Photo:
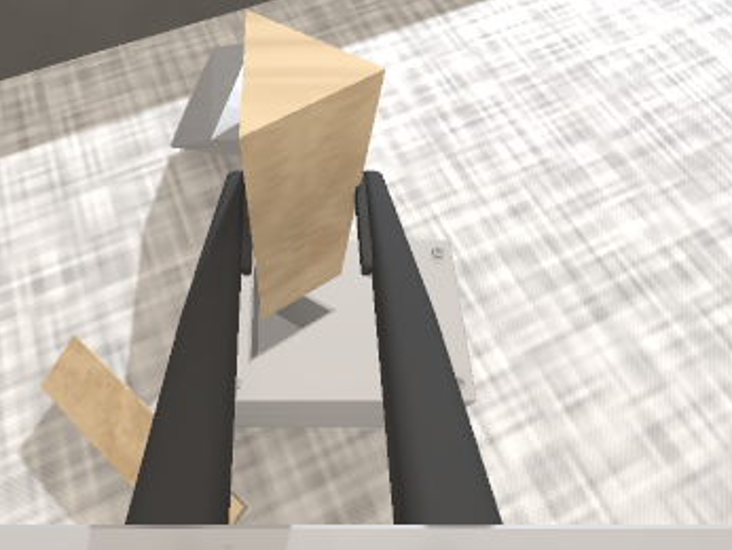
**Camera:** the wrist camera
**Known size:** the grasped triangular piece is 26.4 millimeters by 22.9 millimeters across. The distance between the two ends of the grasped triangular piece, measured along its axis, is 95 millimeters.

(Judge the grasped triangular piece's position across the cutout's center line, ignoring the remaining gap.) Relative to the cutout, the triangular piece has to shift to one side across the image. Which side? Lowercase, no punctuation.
left
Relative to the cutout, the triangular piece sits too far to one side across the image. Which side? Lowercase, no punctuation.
right
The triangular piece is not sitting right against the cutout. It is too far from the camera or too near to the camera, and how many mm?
Too near to the camera, by 2.1 mm.
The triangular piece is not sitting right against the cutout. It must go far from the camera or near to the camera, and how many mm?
Far from the camera, by 2.1 mm.
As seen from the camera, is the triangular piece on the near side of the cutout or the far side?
near
